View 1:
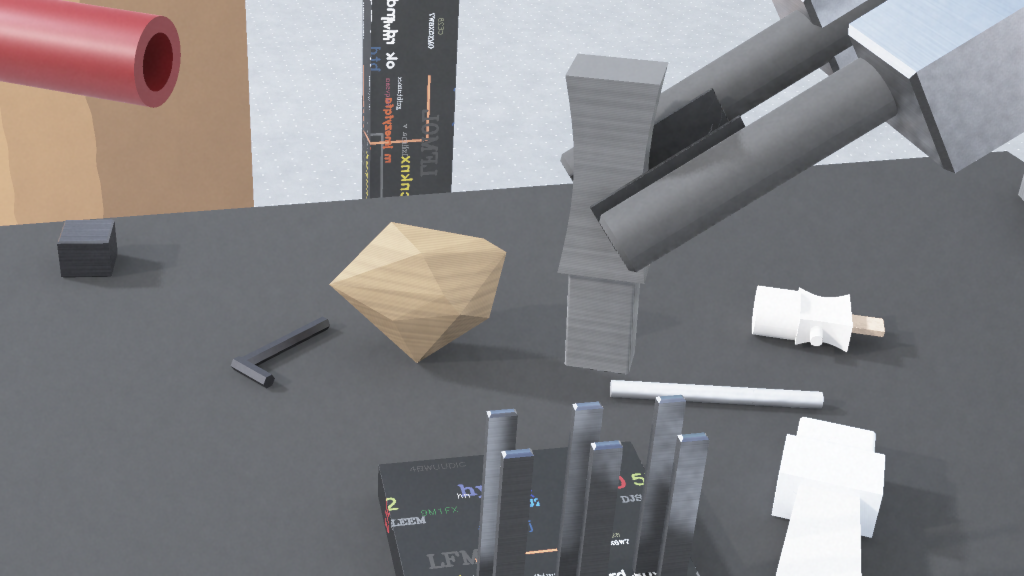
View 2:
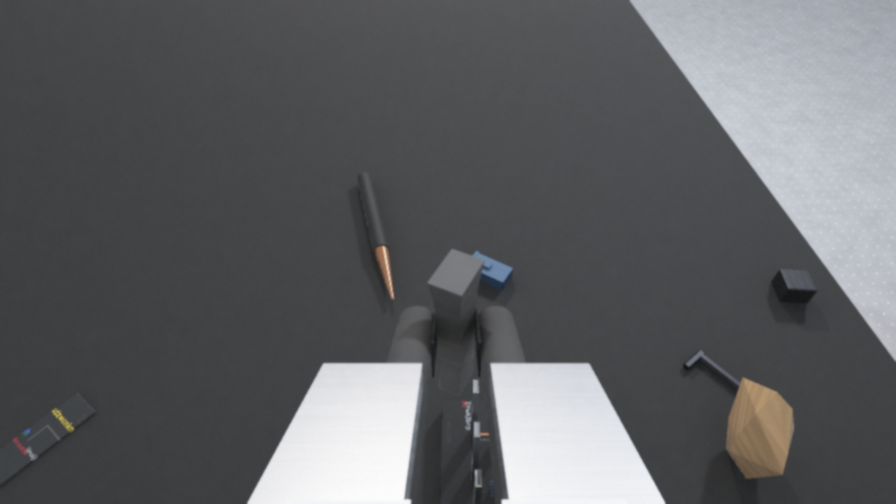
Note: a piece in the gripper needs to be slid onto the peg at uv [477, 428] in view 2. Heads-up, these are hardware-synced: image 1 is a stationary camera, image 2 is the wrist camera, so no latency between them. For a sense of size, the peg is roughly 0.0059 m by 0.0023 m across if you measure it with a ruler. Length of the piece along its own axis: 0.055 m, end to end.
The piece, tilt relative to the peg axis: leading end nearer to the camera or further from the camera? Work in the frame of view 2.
Nearer
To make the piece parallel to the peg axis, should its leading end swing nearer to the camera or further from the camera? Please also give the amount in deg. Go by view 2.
Further, 3°
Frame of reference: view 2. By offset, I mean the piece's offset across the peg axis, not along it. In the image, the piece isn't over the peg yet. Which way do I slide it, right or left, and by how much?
Right, 8.1 mm
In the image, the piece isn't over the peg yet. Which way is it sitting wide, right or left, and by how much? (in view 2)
Left, 8.1 mm
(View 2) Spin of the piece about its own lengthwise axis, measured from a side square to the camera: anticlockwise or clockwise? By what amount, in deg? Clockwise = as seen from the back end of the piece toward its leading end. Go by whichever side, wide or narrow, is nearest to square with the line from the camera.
Clockwise, 26°
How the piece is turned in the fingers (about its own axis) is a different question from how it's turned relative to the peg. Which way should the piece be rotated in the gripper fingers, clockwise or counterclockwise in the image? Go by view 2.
Counterclockwise
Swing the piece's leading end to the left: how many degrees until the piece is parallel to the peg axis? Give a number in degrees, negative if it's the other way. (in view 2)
0
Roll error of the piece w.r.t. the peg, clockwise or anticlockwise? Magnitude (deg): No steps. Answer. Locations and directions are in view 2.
Clockwise, 26°
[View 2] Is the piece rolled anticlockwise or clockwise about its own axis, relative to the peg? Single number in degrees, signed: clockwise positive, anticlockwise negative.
26
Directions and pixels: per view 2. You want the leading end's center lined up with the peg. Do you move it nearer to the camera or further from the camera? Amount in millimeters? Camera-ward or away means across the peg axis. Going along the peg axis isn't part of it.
Nearer, 5.9 mm
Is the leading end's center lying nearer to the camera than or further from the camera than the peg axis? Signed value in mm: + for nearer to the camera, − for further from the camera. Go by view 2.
-5.9
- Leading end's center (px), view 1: (599,359)
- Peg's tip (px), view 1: (607,443)
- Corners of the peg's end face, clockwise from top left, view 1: (594,442), (618,440), (619,443), (596,446)
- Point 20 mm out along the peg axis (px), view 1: (617,356)
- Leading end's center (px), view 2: (456,379)
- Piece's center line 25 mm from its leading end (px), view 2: (456,336)
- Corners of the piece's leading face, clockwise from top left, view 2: (453,362), (473,371), (459,397), (438,388)
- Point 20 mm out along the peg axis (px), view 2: (478,403)
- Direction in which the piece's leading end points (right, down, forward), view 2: [0.00, 0.72, 0.70]
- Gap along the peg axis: 24.9 mm
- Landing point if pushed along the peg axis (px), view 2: (456,412)
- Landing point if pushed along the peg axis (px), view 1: (587,470)
